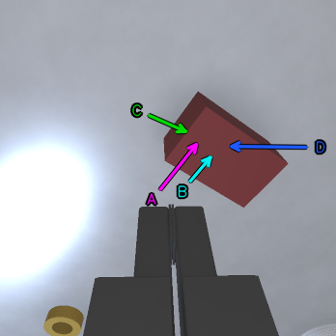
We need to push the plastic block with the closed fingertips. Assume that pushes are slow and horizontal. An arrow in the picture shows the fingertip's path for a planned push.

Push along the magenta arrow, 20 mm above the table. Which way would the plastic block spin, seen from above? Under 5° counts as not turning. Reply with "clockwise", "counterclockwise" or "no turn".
clockwise
